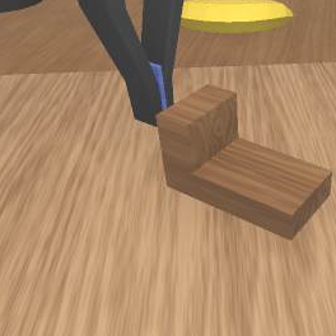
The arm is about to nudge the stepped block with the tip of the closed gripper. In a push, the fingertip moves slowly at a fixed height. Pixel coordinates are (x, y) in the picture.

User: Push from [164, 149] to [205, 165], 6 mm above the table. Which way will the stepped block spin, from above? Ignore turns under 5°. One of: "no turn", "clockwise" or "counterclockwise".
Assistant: no turn
